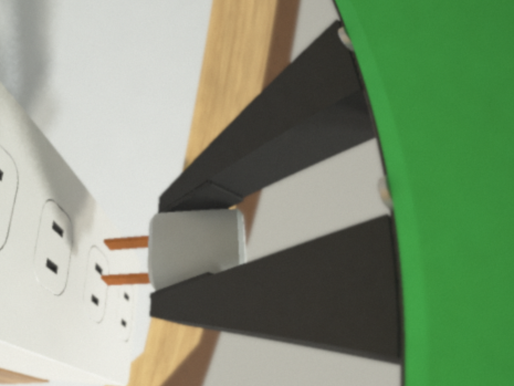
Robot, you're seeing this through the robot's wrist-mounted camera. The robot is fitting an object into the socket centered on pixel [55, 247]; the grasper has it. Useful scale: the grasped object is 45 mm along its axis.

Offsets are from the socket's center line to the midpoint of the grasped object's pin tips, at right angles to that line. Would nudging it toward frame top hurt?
No

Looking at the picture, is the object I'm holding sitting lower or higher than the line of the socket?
lower

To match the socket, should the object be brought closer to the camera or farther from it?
Closer

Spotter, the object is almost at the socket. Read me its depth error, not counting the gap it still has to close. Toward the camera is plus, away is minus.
-12 mm

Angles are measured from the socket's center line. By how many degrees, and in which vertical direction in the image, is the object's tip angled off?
3° down

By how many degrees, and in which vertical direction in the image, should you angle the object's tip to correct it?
3° up
